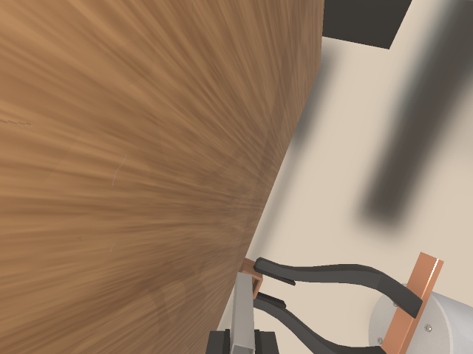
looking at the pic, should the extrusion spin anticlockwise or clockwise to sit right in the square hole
clockwise

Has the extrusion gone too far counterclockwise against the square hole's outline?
Yes

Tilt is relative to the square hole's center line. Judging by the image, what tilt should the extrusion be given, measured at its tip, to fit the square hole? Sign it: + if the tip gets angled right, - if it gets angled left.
3°

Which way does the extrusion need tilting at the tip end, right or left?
Right

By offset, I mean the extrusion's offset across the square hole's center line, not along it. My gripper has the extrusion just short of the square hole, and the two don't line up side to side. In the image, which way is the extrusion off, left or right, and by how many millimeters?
Left, 4 mm

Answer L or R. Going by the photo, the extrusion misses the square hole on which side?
L

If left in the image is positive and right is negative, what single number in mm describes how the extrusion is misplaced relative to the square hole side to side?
+4 mm

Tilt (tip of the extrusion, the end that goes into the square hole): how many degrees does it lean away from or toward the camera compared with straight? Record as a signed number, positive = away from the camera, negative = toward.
-7°

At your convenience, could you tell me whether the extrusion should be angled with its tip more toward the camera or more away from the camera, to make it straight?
Away

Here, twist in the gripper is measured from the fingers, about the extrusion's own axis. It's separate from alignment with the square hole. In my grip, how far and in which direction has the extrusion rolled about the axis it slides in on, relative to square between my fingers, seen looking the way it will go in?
13° clockwise

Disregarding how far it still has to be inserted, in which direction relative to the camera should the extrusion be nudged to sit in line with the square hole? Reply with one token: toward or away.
away

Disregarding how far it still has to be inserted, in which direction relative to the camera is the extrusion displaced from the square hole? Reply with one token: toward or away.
toward
